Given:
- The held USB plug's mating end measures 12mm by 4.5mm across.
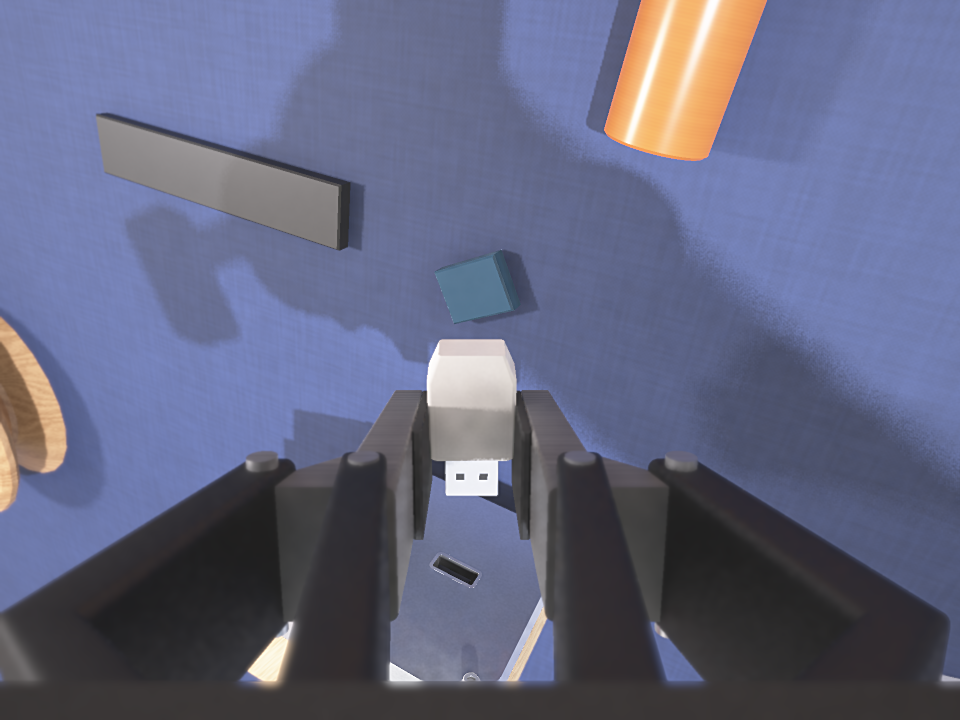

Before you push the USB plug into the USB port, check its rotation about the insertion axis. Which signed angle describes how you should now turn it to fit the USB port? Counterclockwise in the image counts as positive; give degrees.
-26°
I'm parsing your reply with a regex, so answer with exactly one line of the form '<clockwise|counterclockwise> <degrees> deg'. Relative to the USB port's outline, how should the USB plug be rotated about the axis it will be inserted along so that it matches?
clockwise 26 deg
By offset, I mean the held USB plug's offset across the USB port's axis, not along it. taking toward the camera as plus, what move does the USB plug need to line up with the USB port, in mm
-9.9 mm
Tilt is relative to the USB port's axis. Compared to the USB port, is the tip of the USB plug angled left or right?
Right.
